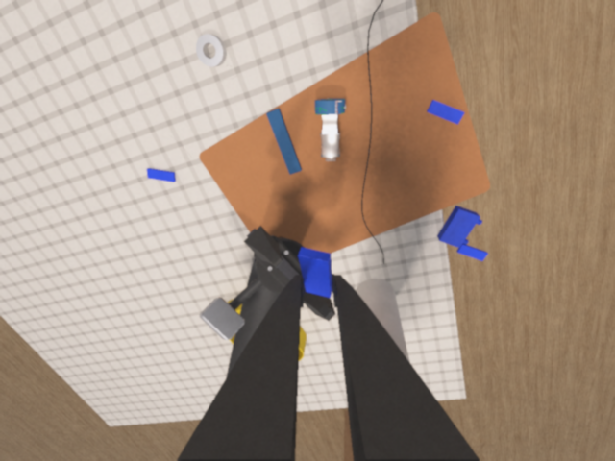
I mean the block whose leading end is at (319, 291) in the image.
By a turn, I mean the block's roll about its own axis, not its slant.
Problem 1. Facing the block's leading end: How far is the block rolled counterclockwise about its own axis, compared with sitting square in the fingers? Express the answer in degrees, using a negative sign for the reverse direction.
17

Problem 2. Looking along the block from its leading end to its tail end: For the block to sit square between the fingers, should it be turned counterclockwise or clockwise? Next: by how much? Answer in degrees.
Clockwise, 17 deg

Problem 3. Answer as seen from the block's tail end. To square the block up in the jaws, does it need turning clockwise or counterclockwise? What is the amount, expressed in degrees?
Counterclockwise, 17 deg
